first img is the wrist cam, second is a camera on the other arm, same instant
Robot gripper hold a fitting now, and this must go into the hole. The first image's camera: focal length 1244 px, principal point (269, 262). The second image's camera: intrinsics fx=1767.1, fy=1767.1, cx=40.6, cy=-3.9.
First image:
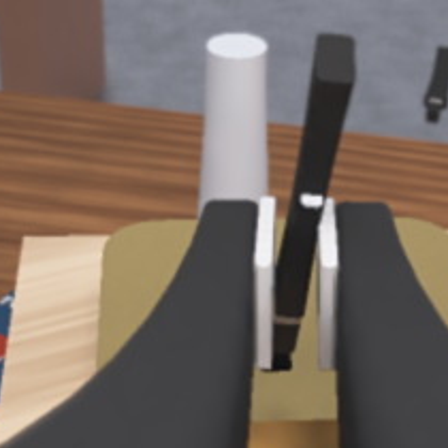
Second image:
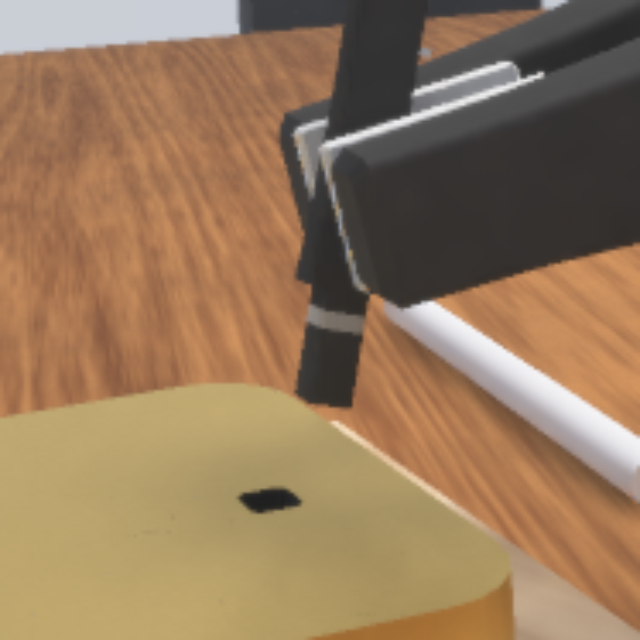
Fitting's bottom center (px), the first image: (279, 341)
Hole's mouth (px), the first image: (274, 361)
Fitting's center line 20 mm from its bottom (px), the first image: (299, 243)
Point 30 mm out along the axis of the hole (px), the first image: (283, 177)
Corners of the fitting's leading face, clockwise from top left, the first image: (264, 327), (295, 330), (295, 355), (263, 352)
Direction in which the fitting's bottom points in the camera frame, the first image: [-0.11, 0.65, 0.76]
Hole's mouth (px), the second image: (269, 499)
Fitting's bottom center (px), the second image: (322, 401)
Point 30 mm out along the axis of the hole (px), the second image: (244, 160)
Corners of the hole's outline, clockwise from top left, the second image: (233, 495), (284, 485), (306, 504), (254, 514)
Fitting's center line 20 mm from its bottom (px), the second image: (359, 174)
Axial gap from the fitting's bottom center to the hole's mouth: 7.9 mm
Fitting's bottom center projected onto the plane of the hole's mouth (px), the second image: (328, 488)
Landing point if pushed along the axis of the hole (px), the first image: (277, 386)
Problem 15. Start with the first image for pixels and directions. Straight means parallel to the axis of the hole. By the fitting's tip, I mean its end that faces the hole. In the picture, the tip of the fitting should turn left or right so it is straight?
right
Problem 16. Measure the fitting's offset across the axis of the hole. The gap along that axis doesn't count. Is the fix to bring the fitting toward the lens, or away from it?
Away from the lens, 5.6 mm.
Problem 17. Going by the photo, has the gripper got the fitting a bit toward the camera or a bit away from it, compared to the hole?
A bit toward the camera, 5.6 mm.
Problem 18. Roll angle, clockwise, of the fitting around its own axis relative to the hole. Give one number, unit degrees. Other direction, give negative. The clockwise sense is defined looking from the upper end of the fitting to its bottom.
5.4
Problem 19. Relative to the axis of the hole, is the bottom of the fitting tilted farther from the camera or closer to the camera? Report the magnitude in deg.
15.4° farther
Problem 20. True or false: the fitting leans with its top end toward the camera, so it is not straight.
True
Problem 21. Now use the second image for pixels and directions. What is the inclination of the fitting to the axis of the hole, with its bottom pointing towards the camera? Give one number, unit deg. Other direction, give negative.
9.2
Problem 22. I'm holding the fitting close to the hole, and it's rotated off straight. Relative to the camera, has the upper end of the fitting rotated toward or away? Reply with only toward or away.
away
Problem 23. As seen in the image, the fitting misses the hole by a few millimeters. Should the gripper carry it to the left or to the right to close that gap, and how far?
To the left, 5.2 mm
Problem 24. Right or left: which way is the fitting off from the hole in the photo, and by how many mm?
Right, 5.2 mm
